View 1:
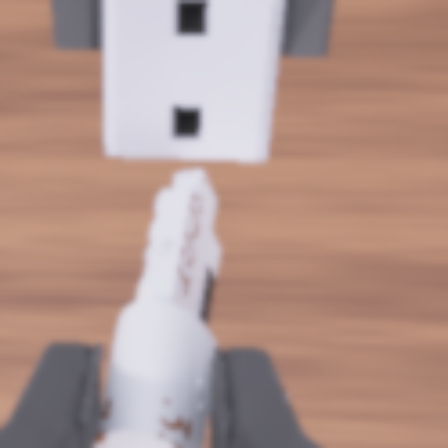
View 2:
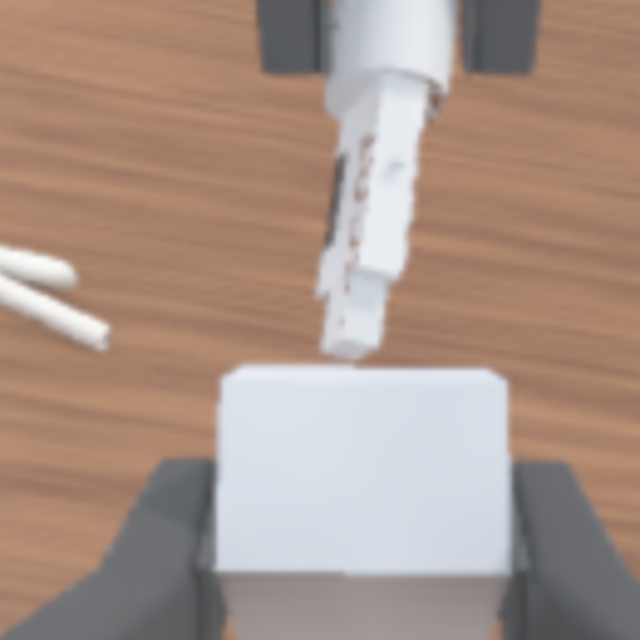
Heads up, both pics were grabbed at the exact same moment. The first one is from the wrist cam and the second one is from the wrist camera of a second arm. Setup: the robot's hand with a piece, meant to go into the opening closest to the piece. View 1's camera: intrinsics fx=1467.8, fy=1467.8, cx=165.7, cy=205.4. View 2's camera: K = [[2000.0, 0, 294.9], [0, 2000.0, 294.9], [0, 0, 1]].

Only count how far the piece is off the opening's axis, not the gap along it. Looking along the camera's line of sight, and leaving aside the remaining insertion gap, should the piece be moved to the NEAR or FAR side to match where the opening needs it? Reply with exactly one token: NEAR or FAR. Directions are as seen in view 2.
NEAR
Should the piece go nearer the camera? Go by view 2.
Yes
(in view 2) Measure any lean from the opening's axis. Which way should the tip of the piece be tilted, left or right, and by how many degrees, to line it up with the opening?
Right, 7 degrees
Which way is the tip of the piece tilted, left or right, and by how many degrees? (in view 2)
Left, 7 degrees
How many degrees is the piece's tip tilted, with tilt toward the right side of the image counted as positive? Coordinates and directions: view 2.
-7°
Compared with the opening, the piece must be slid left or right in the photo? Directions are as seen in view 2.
Right
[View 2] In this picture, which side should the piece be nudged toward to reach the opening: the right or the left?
It should be nudged toward the right.
